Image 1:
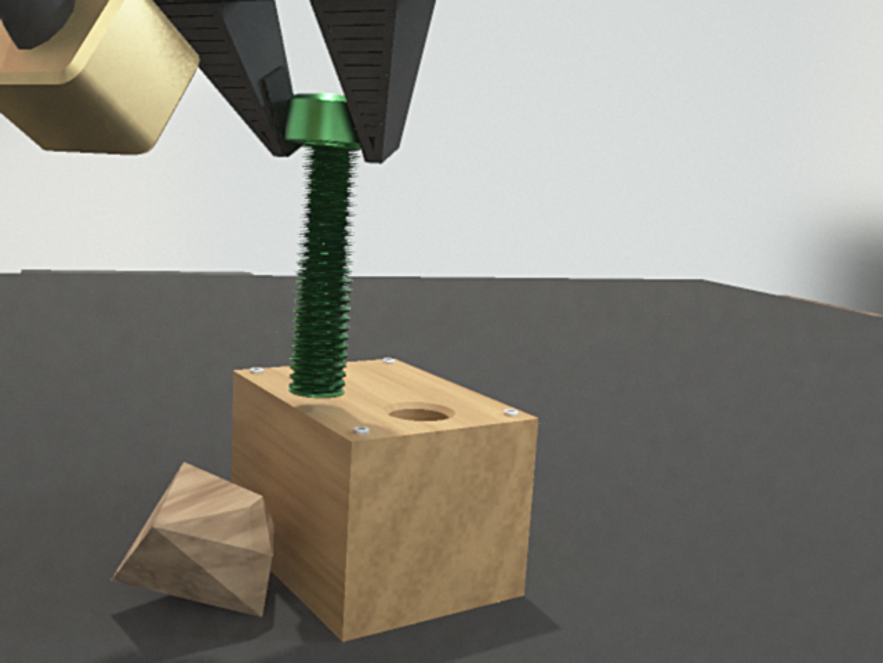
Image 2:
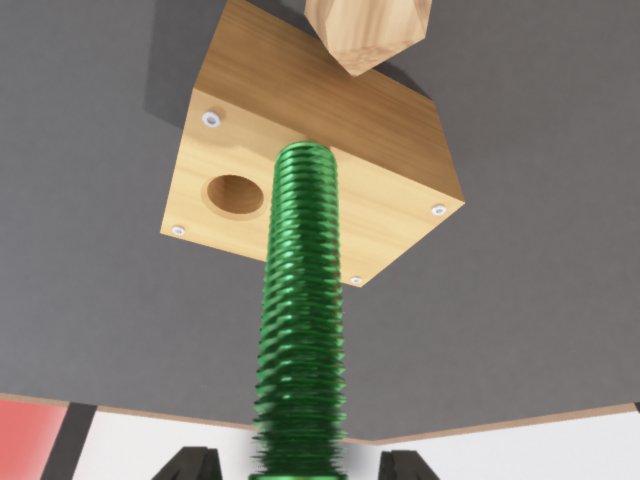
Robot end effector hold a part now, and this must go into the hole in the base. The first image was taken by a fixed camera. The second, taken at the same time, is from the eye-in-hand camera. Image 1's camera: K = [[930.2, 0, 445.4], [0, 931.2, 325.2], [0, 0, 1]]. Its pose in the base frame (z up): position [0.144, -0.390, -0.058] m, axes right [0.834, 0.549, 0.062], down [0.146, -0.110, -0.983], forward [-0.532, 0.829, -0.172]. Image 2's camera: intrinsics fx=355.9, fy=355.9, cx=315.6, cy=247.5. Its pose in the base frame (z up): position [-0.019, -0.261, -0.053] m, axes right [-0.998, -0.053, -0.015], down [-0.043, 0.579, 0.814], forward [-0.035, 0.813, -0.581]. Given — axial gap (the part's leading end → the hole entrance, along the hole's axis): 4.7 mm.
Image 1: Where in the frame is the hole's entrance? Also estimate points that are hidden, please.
(419, 411)
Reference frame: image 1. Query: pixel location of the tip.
(316, 392)
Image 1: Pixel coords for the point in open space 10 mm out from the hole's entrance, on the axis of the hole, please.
(421, 376)
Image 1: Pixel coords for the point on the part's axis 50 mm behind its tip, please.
(328, 208)
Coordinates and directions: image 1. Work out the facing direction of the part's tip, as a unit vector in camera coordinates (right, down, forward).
[-0.08, 0.99, 0.12]
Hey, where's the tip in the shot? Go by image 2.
(306, 164)
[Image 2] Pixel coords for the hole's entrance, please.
(235, 199)
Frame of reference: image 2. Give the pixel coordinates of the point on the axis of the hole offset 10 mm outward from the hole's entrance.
(229, 225)
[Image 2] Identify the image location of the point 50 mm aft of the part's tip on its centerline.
(301, 367)
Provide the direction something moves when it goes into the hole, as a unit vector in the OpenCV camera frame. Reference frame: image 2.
[0.01, -0.81, 0.58]
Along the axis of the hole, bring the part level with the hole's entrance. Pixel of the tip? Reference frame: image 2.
(306, 151)
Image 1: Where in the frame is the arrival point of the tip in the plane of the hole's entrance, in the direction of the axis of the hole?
(315, 409)
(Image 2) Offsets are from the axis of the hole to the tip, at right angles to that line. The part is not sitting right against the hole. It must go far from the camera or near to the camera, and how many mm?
Far from the camera, by 22.3 mm.
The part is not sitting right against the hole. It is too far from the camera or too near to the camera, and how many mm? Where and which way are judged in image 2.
Too near to the camera, by 22.3 mm.
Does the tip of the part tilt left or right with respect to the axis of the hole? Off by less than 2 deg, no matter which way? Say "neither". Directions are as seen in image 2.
neither
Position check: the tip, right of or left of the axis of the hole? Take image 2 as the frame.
Right
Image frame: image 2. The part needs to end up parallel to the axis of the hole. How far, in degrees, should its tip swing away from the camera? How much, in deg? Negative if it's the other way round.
+3
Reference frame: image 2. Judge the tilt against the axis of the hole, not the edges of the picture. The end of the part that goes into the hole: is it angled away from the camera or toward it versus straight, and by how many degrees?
Toward the camera, 3°
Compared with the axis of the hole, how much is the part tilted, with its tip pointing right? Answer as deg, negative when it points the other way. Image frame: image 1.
-1
